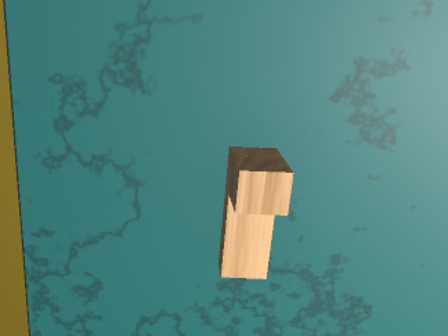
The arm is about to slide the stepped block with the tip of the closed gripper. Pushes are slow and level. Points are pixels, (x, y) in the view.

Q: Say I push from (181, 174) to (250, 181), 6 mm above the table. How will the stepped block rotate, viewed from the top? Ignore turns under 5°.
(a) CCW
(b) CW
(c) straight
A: b
